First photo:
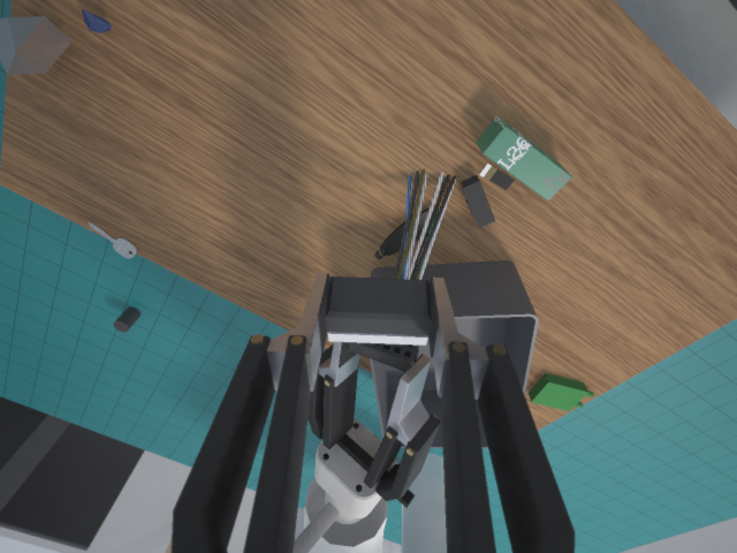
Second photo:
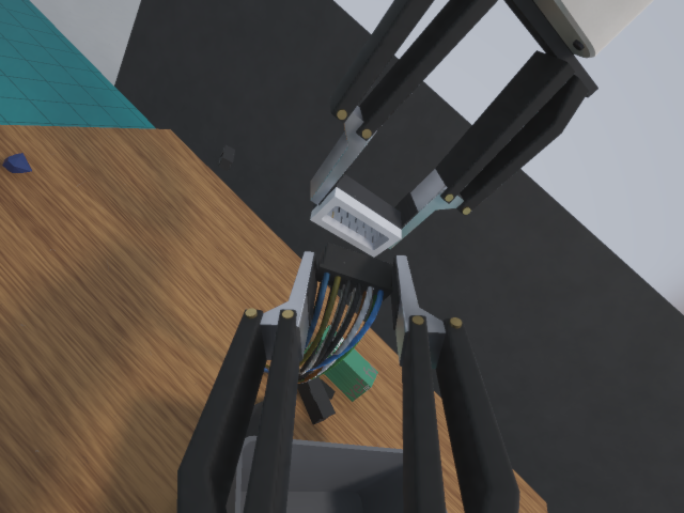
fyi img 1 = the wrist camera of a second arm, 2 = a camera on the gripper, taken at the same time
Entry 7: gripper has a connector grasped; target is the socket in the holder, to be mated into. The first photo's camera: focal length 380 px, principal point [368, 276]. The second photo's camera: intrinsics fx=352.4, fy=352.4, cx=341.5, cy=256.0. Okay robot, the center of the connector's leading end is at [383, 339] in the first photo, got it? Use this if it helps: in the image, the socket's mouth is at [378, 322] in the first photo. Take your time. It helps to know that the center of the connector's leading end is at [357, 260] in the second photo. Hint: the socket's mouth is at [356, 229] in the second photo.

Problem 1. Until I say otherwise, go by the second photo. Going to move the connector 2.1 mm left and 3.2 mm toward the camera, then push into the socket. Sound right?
Not yet. Swing the connector's tail end 4° right and 5° toward the camera, pivoting on its leading end. Twist it 18° clockwise, as seen from its tail end. Then make that move, and guide it straight in.
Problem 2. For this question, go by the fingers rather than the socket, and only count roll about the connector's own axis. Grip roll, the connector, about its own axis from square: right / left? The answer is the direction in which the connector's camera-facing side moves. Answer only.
Right
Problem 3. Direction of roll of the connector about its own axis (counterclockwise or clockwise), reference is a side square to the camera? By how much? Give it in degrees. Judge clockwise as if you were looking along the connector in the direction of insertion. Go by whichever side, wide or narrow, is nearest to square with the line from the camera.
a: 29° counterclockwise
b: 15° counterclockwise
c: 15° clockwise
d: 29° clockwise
c
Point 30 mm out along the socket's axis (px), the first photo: [377, 350]
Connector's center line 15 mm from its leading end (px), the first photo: [382, 349]
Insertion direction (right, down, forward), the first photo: [0.00, -0.63, -0.78]
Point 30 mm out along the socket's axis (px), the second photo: [352, 271]
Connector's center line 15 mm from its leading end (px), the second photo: [352, 283]
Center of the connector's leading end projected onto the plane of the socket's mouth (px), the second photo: [359, 233]
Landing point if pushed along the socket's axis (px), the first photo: [385, 320]
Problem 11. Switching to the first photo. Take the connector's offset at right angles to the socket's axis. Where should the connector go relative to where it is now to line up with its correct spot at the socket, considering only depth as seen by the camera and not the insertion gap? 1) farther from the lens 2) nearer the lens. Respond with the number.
2
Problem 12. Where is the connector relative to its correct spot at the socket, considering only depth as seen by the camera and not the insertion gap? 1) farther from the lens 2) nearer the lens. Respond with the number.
1
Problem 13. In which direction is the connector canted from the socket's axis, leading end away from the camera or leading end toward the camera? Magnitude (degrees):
Toward, 6°
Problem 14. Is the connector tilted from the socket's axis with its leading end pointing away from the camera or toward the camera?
Toward
